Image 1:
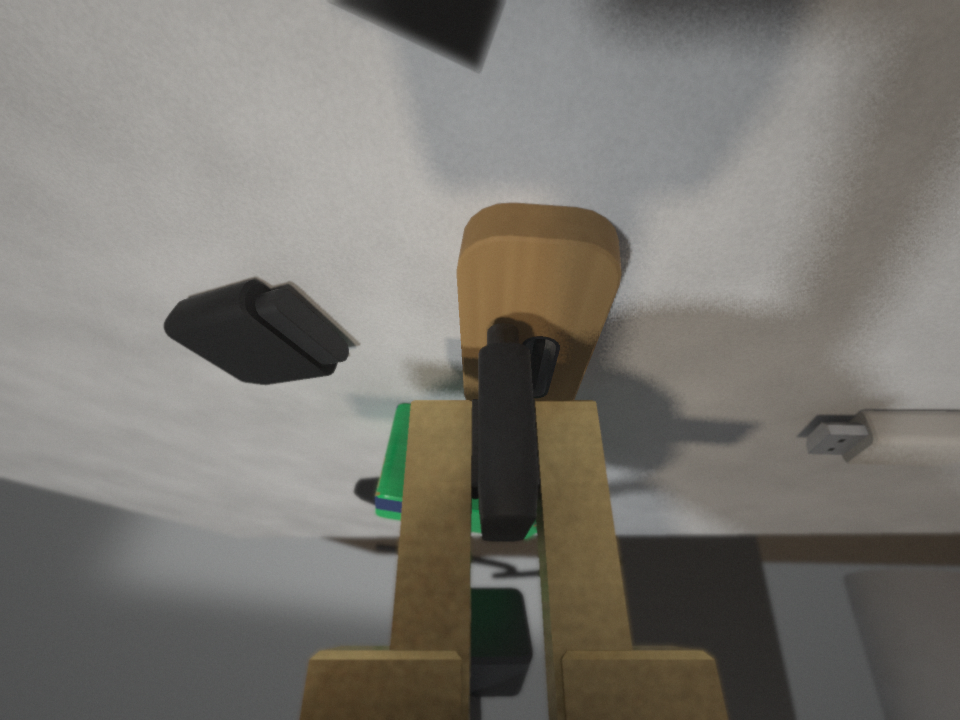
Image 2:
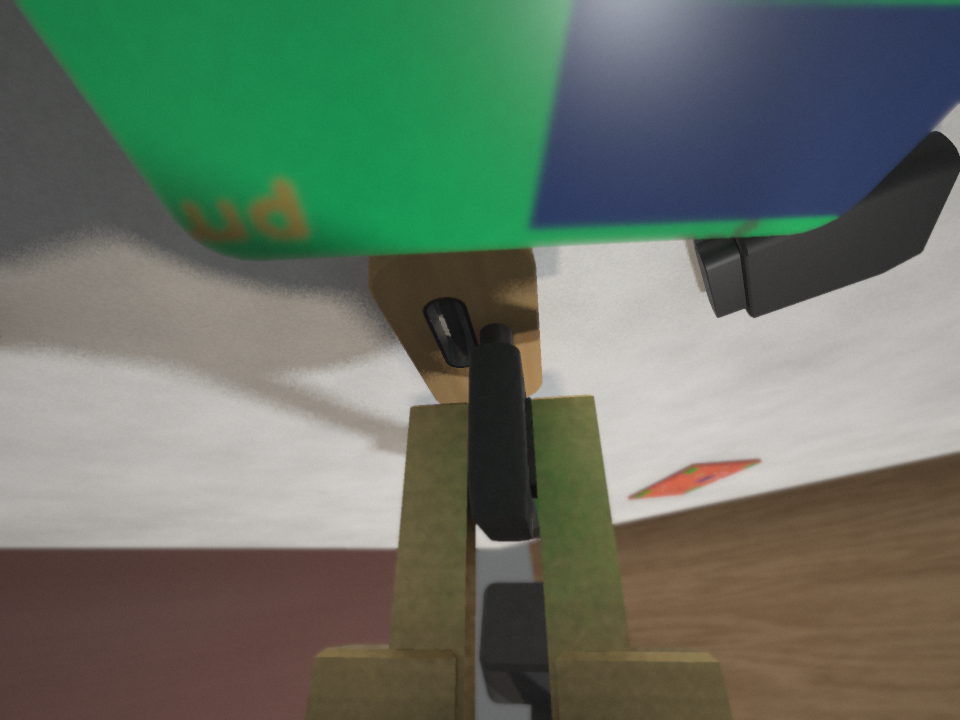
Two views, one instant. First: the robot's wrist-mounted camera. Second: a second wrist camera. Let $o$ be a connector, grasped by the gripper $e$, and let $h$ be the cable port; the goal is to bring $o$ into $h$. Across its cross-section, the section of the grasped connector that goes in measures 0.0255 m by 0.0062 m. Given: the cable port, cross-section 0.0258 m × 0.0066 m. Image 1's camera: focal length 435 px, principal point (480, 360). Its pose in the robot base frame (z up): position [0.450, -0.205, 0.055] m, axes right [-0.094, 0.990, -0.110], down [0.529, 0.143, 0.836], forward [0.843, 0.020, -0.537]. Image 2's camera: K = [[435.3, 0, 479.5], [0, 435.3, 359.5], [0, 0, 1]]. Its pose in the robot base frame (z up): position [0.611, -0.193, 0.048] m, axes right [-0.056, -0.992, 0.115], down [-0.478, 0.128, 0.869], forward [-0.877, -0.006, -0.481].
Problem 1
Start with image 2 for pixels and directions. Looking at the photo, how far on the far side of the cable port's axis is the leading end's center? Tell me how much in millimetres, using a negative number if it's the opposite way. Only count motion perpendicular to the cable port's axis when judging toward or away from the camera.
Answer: 7.0

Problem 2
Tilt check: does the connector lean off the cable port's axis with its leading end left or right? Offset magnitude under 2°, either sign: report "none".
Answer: Right

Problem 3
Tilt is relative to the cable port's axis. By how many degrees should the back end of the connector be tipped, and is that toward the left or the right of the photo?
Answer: 6°, toward the right.

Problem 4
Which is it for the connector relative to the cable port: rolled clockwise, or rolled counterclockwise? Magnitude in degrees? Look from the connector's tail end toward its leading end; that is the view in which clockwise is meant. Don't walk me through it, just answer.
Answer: 0°

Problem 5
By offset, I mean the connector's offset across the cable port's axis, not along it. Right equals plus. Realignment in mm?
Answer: -9.0 mm

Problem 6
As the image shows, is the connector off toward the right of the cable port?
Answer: Yes

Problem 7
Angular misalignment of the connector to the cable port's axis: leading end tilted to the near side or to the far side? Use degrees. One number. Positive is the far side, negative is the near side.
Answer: 2

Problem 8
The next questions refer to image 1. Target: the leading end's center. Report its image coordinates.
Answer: (500, 356)

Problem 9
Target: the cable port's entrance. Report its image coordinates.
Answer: (535, 370)

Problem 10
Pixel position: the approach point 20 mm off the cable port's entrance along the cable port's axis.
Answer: (531, 452)

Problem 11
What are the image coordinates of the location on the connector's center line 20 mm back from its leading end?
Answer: (503, 444)

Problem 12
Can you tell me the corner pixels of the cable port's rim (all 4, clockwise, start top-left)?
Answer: (526, 337), (558, 340), (543, 397), (517, 395)

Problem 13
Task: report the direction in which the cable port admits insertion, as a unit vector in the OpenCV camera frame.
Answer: [0.11, -0.84, 0.54]

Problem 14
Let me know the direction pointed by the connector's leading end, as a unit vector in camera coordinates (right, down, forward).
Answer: [0.00, -0.86, 0.51]

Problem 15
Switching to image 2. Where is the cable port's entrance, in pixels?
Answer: (455, 337)

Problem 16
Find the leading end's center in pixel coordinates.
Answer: (500, 356)

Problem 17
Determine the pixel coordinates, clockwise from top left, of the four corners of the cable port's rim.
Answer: (423, 304), (459, 297), (480, 362), (452, 367)

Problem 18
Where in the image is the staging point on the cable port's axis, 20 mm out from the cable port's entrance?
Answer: (464, 429)

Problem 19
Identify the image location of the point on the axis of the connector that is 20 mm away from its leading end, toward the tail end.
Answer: (503, 444)

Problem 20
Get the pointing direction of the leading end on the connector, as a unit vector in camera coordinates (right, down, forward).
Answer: [0.00, -0.86, 0.51]

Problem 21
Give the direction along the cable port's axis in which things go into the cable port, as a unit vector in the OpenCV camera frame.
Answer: [-0.12, -0.87, 0.48]

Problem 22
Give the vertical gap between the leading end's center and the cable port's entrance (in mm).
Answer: 1.9

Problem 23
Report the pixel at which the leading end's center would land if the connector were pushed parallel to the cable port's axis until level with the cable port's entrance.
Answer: (499, 348)

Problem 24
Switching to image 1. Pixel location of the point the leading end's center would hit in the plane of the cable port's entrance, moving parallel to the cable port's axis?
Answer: (501, 348)

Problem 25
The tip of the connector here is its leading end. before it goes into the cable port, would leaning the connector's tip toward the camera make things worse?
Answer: yes
